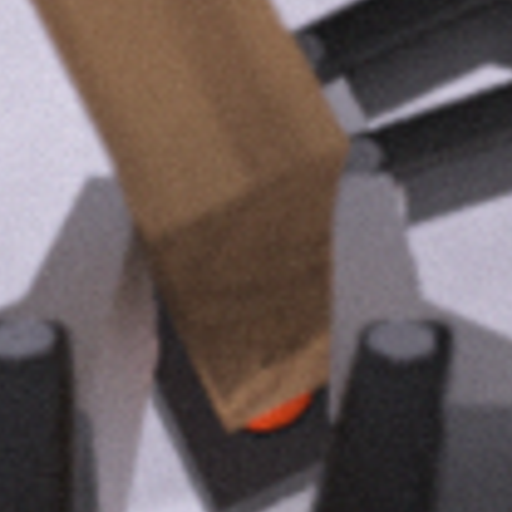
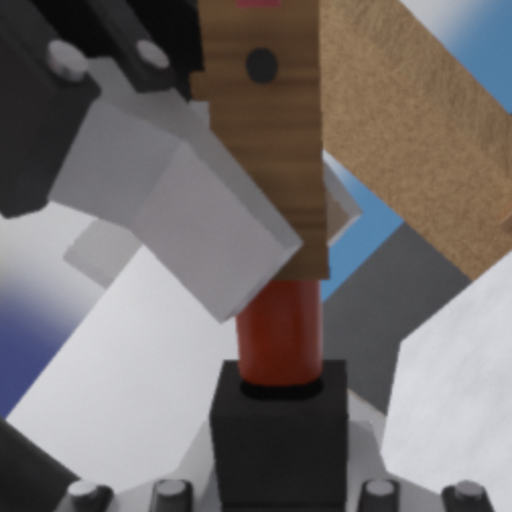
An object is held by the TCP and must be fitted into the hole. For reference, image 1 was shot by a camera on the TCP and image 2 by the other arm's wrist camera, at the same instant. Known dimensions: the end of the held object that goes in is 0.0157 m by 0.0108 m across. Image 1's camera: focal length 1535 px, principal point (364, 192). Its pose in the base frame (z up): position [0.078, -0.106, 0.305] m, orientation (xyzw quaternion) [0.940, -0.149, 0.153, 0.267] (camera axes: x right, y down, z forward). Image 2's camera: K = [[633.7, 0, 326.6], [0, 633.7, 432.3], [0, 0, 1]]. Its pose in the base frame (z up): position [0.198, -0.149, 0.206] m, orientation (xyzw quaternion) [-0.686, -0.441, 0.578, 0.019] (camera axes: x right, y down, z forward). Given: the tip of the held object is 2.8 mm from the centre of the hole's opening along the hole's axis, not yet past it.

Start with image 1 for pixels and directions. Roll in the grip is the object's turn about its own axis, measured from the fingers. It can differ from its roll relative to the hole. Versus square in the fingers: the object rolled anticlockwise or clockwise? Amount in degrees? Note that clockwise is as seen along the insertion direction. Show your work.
Across its tip, its midline runs from (207, 378) to (296, 334)
Square in the fingers, that would run from (202, 356) to (301, 356)
So it's rolled about 27° anticlockwise
Final answer: anticlockwise, 27 degrees
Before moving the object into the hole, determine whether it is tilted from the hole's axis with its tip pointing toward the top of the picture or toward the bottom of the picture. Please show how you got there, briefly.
Tip at (251, 356)
50 mm back along its center line: (216, 214)
If it were straight, that would be at (257, 189)
The difference has a component of 26.2 px toward the bottom of the picture
At about 12.93 px/mm, that's 26.2 / 12.93 = 2.0 mm
Its back end leans asin(2.0 / 50) = 2° that way, so its tip points toward the top of the picture
Final answer: up
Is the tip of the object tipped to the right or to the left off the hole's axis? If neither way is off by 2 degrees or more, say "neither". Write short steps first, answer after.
Tip at (251, 356)
50 mm back along its center line: (216, 214)
If it were straight, that would be at (257, 189)
The difference has a component of 40.7 px to the left
At about 13.78 px/mm, that's 40.7 / 13.78 = 3.0 mm
Its back end leans asin(3.0 / 50) = 3° that way, so its tip points to the right
Final answer: right
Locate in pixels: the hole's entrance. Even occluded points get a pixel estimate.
(253, 361)
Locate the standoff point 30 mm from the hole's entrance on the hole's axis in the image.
(256, 278)
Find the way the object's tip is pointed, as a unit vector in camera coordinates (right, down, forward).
[-0.02, 0.31, 0.95]
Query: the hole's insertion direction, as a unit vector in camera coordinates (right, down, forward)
[-0.08, 0.34, 0.94]
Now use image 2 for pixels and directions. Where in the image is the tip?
(281, 372)
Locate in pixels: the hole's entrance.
(281, 385)
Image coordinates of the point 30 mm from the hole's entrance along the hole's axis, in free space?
(274, 229)
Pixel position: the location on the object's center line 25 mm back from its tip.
(274, 238)
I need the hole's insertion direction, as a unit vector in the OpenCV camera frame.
[0.00, 0.81, 0.58]
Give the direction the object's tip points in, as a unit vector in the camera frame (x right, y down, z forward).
[0.01, 0.85, 0.53]
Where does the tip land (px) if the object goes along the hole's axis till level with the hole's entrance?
(281, 384)
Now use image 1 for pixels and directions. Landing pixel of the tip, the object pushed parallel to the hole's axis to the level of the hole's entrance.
(251, 362)
